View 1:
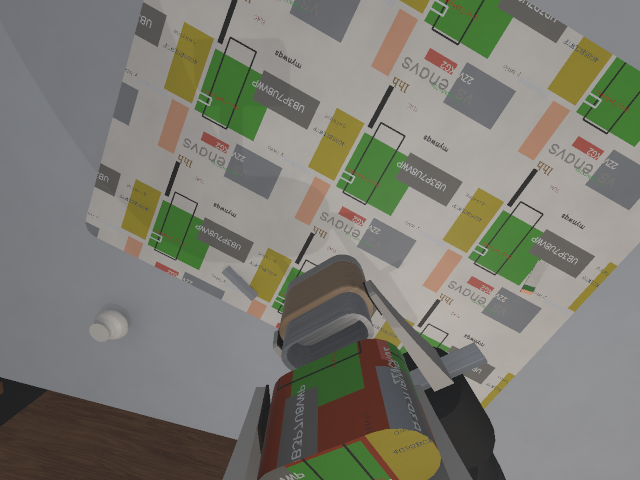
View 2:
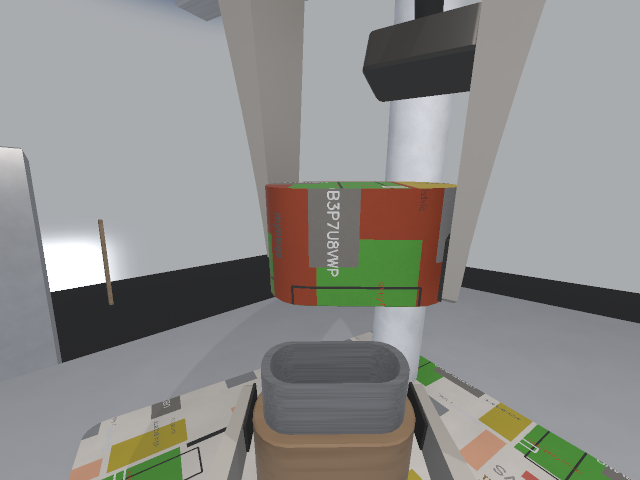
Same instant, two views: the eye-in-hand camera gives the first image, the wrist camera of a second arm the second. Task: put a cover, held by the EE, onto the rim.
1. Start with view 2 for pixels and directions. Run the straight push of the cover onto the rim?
Not yet. Turn the cover 2° counterclockwise, as seen from its rear end. Shift the cover 6.1 mm left and 4.5 mm to the near side. Then slide it straight on.
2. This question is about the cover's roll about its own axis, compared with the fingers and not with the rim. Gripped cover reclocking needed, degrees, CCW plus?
-30°
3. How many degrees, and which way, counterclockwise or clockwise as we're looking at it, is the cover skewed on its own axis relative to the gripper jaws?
30 degrees counterclockwise
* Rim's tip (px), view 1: (326, 345)
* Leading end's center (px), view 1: (337, 380)
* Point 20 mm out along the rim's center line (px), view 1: (328, 378)
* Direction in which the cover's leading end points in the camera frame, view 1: [0.00, -0.37, 0.93]
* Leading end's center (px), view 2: (355, 286)
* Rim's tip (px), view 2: (334, 361)
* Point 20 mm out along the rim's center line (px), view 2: (336, 309)
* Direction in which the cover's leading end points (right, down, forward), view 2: [0.00, 0.96, 0.27]
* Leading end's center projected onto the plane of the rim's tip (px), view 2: (352, 353)
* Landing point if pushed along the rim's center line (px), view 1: (334, 334)
